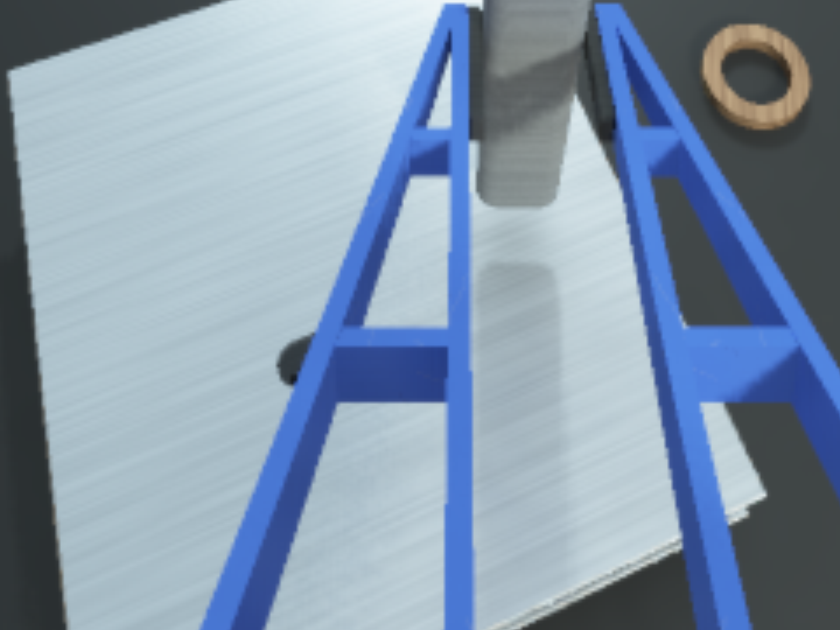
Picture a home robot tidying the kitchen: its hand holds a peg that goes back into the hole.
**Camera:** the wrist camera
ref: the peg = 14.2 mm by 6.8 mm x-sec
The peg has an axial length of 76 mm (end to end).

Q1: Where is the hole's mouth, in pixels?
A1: [320, 354]
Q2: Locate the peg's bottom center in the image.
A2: [517, 189]
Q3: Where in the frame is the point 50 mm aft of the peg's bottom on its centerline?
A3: [531, 47]
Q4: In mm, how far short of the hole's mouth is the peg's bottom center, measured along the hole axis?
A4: 10.5 mm
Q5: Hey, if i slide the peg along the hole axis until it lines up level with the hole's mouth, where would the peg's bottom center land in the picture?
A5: [515, 212]
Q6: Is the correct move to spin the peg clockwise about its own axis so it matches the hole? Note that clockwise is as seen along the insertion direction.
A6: no
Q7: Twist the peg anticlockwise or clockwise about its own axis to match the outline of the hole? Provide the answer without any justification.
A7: anticlockwise
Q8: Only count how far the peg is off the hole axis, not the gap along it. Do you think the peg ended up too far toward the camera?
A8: No
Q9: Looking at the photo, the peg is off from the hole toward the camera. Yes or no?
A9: No
